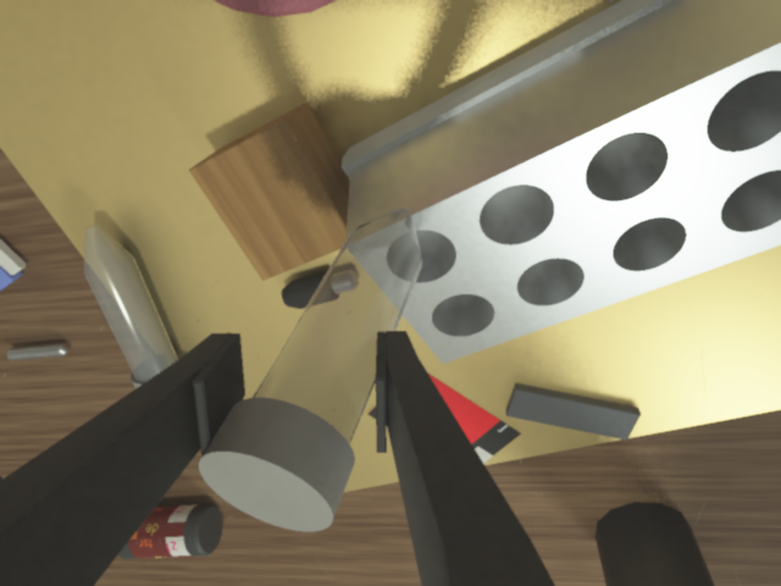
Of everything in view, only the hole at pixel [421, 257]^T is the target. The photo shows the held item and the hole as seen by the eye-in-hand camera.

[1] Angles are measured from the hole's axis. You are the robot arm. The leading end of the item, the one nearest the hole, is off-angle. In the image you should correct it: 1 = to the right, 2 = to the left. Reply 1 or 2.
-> 2
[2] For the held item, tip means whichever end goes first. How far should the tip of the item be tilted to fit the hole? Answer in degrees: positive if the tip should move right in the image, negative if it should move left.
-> -18°
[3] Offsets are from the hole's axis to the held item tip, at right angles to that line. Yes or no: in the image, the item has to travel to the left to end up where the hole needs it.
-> No
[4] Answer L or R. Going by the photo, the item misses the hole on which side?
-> L
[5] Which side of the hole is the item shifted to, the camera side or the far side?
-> The camera side, 22.0 mm.
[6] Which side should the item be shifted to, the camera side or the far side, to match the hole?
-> The far side, 22.0 mm.
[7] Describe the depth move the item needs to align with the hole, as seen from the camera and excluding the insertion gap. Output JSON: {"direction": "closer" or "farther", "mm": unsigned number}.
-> {"direction": "farther", "mm": 22.0}
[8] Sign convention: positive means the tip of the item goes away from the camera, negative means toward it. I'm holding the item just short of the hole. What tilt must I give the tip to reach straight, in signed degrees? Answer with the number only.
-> -4
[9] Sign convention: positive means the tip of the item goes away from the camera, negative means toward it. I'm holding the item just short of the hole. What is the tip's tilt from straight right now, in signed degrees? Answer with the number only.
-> 4
